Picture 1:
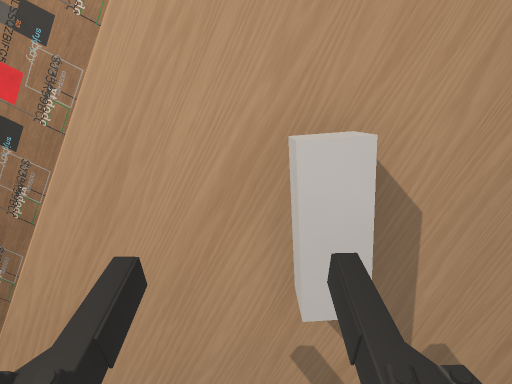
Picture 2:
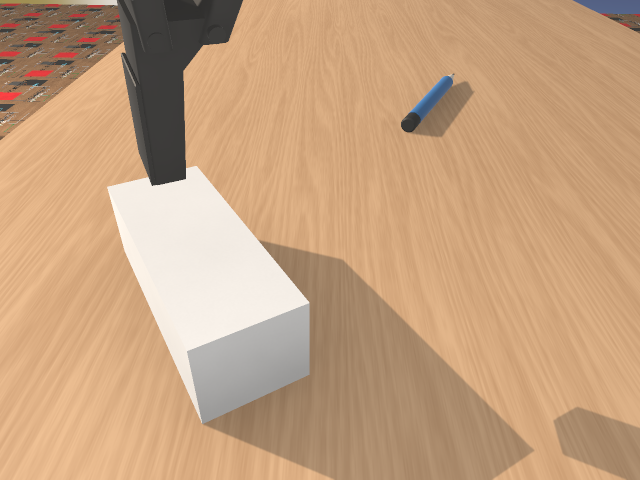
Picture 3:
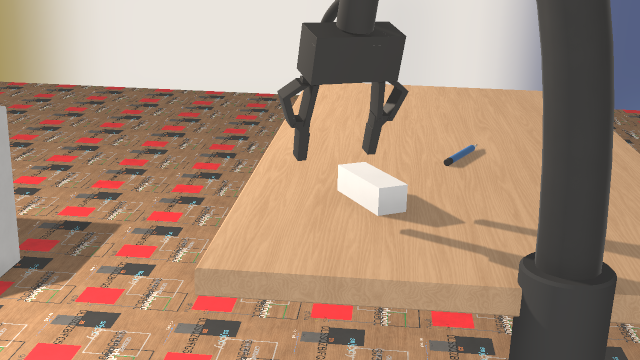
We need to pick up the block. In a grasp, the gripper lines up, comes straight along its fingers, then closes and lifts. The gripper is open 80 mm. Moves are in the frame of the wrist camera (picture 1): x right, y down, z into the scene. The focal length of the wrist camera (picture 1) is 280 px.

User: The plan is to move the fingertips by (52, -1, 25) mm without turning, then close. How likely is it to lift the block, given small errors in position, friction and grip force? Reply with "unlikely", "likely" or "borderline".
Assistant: unlikely
